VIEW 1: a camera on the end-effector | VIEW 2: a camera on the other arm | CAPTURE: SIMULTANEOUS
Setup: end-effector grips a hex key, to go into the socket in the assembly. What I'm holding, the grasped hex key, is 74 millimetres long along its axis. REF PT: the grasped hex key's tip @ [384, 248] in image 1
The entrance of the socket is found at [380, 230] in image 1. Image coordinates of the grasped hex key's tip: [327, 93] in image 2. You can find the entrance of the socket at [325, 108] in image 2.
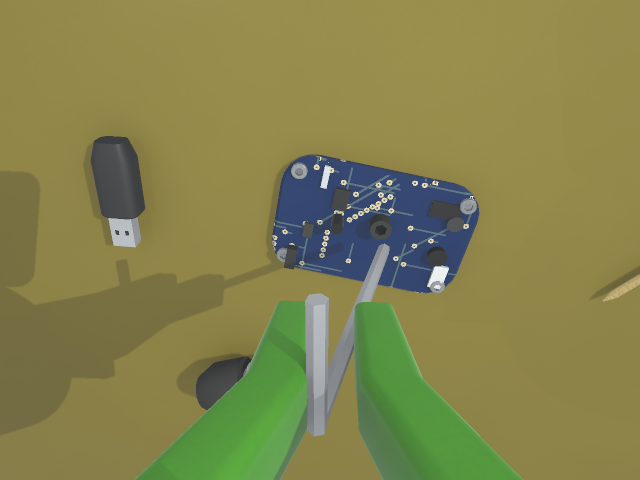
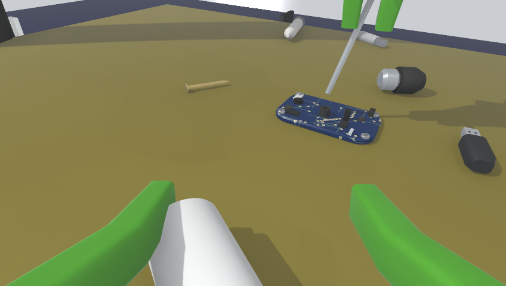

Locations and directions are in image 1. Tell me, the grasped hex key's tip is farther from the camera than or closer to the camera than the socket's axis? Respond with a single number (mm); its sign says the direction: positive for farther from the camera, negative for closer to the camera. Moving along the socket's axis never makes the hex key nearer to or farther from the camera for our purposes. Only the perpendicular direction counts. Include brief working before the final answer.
Image 1: tip at [384, 248], socket at [380, 230]
Image 2: tip at [327, 93], socket at [325, 108]
Let g be the gap along the axis, d the offset away from image 1's camera, and s the offset to the right in image 1
s ≈ 0.6 mm
In image 1 it looks 5.8 mm out along the axis: 0.47 g + 0.88 d = 5.8
In image 2 it looks 9.8 mm out along the axis: 0.9 g + 0.44 d - 0.05 s = 9.8
Solving: g = 10.4 mm, d = 1.0 mm
=> +1.0

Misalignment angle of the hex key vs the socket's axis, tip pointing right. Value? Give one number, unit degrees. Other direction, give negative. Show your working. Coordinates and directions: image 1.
Tip at [384, 248]
50 mm back along its center line: [346, 345]
If it were straight, that would be at [394, 362]
The difference has a component of 45.8 px left
At about 4.58 px/mm, that's 45.8 / 4.58 = 10.0 mm
Its tail end leans asin(10.0 / 50) = 12° that way, so its tip points right
=> +12

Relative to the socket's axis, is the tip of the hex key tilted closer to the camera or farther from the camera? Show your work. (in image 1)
Tip at [384, 248]
50 mm back along its center line: [346, 345]
If it were straight, that would be at [394, 362]
The difference has a component of 16.3 px closer to the camera
At about 3.47 px/mm, that's 16.3 / 3.47 = 4.7 mm
Its tail end leans asin(4.7 / 50) = 5° that way, so its tip points farther from the camera
=> farther
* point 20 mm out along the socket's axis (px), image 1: [383, 262]
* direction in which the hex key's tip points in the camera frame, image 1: [0.29, -0.41, 0.87]
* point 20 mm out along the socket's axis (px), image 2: [331, 79]
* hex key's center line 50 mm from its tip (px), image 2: [362, 16]
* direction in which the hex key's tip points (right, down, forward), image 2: [-0.23, 0.73, 0.65]
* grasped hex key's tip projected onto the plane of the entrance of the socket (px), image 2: [324, 107]
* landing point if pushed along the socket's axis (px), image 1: [382, 232]
